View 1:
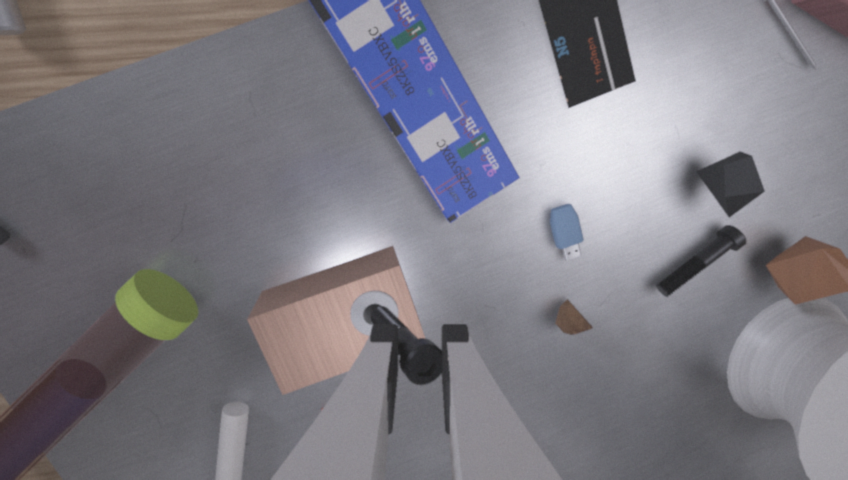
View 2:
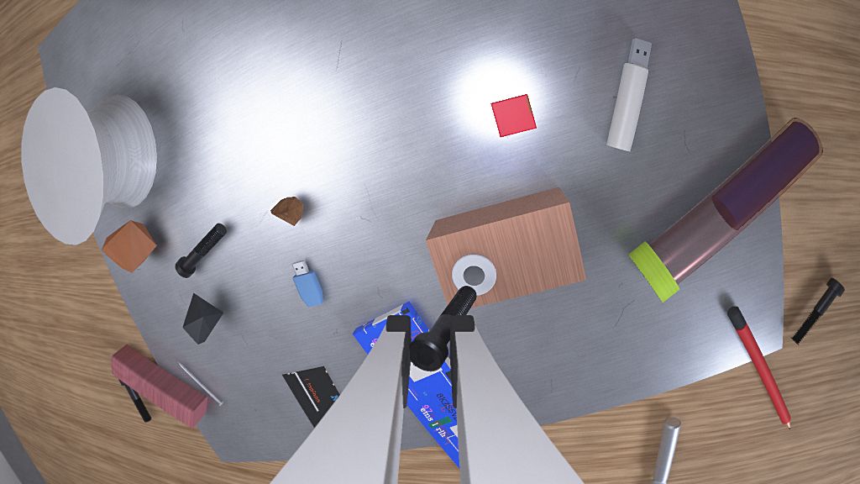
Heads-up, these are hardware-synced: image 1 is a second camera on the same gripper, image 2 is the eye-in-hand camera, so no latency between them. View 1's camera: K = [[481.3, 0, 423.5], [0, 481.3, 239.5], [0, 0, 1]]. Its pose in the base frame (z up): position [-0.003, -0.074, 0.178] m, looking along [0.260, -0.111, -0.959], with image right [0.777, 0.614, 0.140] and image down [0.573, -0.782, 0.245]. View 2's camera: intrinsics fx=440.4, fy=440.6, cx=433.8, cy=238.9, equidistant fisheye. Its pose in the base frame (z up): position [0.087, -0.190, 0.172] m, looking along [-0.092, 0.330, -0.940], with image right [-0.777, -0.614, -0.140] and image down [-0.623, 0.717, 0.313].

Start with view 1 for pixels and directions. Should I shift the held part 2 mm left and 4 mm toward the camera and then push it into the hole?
No. That move goes the wrong way. Tilt the held part's rear end 14° left and 2° away from the camera, pivoting on its tip. Move the held part 2 mm left and 4 mm away from the camera. Then slide it straight in.
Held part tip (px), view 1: [380, 316]
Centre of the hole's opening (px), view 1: [374, 314]
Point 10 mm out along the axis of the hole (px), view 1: [375, 325]
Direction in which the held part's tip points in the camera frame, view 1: [-0.37, -0.17, 0.91]
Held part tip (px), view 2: [467, 294]
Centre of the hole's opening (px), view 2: [474, 275]
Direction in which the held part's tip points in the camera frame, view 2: [0.37, -0.35, 0.86]
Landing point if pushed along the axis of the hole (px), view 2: [469, 283]
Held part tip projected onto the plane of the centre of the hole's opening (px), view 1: [379, 305]

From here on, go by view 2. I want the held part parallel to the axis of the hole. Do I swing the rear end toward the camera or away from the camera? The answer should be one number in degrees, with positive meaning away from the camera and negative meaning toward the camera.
-5

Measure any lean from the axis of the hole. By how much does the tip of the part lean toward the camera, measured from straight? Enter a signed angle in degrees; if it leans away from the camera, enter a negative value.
5°
